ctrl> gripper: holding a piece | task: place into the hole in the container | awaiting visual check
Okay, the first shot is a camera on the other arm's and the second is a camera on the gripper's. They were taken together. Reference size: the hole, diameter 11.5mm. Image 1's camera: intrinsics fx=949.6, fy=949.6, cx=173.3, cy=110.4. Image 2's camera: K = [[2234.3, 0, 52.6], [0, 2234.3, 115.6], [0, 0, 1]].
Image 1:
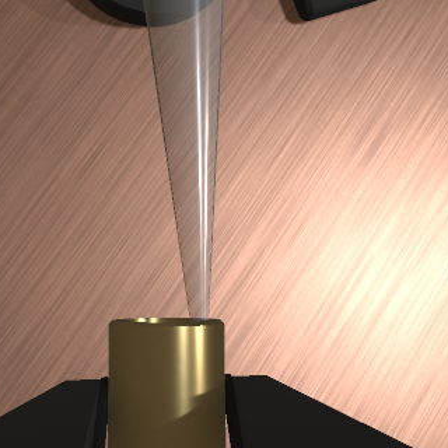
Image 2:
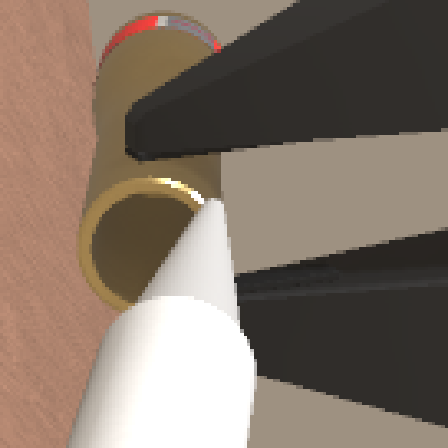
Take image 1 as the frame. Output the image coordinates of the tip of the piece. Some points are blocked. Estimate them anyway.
(199, 320)
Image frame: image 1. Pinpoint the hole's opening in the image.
(166, 320)
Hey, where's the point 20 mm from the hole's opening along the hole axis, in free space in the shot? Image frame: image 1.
(165, 159)
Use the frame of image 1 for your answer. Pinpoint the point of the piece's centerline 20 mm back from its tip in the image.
(191, 153)
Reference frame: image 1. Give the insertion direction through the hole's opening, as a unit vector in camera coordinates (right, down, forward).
[0.01, 0.99, -0.17]
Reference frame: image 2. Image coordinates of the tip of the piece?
(212, 209)
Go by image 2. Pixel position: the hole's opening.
(150, 249)
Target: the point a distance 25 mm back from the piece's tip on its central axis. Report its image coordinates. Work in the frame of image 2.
(193, 294)
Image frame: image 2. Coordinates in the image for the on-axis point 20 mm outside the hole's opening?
(145, 310)
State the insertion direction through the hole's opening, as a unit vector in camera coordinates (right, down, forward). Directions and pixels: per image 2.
[0.06, -0.21, 0.98]
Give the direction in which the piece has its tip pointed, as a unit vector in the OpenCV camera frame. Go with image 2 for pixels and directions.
[0.14, -0.25, 0.96]
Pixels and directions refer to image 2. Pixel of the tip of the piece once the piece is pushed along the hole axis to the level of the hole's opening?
(212, 208)
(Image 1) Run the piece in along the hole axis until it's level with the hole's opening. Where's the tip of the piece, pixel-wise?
(199, 322)
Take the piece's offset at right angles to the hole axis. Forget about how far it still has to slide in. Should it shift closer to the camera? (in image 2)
No
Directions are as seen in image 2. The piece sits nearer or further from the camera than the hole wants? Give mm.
Nearer, 4.3 mm.
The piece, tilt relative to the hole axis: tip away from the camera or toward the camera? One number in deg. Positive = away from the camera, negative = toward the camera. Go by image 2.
-2
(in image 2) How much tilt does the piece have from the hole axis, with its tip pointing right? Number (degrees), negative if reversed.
4
